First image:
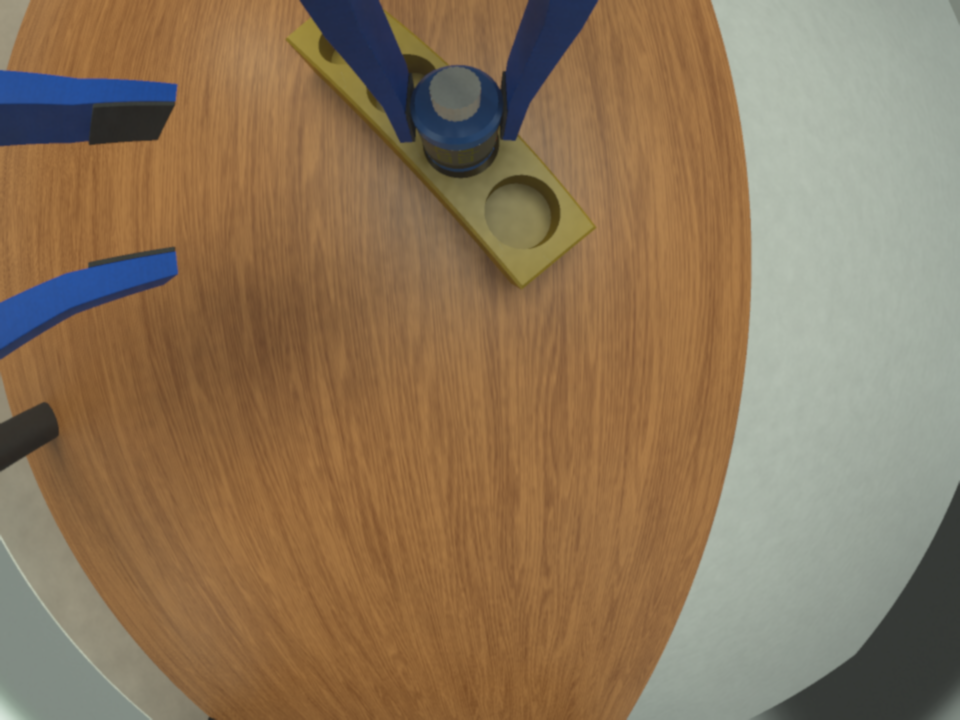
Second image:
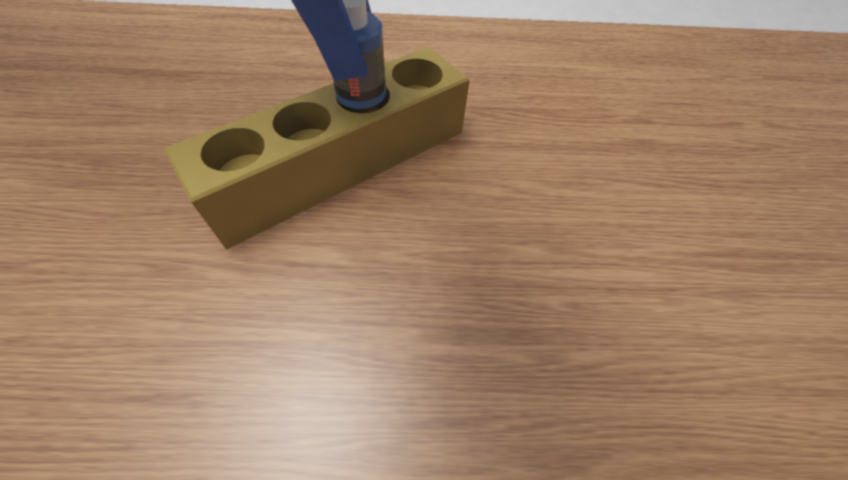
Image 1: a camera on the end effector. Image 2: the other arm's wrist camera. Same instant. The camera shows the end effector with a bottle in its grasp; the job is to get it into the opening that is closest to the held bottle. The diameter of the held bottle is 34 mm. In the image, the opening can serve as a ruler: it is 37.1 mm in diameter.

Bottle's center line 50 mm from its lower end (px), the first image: [456, 99]
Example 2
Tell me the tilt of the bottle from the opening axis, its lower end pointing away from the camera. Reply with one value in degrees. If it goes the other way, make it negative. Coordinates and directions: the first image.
0
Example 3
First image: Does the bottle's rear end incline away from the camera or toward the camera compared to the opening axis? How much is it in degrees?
0 deg
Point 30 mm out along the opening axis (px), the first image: [459, 121]
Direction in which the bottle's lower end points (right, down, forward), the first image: [-0.03, -0.26, 0.97]
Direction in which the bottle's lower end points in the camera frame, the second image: [-0.04, 0.54, 0.84]
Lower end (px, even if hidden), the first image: [459, 139]
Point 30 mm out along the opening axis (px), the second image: [358, 54]
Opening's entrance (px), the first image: [461, 142]
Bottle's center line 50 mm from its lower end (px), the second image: [352, 20]
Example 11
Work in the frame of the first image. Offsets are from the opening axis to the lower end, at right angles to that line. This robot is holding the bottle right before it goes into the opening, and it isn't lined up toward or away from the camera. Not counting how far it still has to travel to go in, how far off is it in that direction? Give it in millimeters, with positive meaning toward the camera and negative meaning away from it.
-1.2 mm
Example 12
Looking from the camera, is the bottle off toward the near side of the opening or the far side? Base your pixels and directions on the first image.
Far side
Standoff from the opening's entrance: 1.1 mm
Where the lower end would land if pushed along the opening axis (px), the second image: [361, 96]
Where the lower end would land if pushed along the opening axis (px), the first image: [459, 140]
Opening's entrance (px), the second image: [363, 95]
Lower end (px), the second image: [361, 94]
